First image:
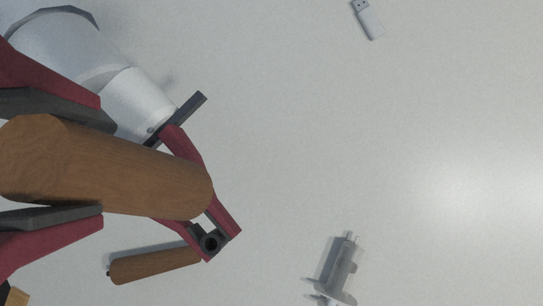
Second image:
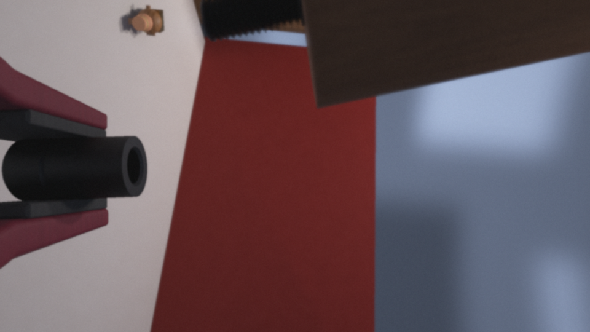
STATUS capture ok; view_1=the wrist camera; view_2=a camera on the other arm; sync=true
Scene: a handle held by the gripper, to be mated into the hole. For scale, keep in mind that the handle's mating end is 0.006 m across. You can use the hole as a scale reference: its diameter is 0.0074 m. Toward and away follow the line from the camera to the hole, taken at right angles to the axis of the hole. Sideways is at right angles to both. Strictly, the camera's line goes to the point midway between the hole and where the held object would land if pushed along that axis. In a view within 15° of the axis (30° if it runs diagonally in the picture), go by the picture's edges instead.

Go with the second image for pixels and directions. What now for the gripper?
Tilt the handle's back end 7 deg down in the image and 4 deg farther from the camera, pivoting on its tip. Move the handle 24.4 mm down in the image and 21.4 mm farther from the camera. Then guide it straight in.
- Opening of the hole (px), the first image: [210, 244]
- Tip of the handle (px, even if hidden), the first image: [192, 192]
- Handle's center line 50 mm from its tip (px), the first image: [152, 183]
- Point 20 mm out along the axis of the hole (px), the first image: [200, 252]
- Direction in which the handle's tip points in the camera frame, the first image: [0.08, 0.18, 0.98]
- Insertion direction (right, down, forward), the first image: [0.10, 0.05, 0.99]
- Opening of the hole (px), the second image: [135, 166]
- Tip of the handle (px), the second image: [206, 21]
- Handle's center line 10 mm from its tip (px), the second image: [274, 9]
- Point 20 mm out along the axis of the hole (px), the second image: [229, 163]
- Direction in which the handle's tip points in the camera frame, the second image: [-0.99, 0.14, 0.06]
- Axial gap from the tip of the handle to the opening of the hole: 21.4 mm
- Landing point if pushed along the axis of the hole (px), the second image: [58, 25]
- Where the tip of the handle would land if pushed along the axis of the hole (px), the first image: [204, 190]
